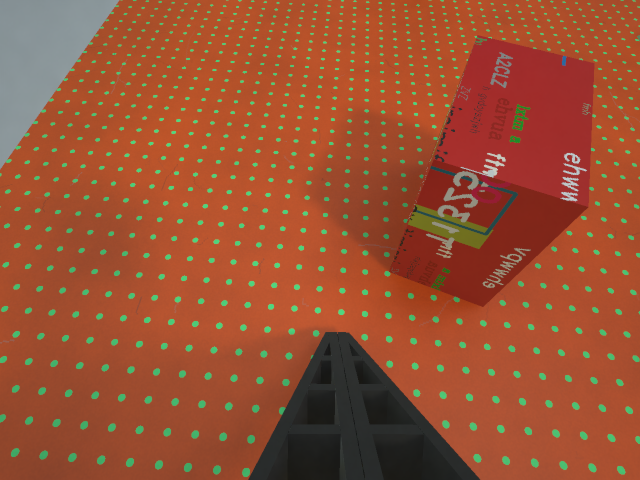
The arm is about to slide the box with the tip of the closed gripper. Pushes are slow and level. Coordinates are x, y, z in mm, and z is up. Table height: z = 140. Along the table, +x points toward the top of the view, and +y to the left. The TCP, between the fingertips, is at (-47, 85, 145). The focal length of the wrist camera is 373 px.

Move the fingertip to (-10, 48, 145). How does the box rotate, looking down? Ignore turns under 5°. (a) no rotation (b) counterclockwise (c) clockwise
a
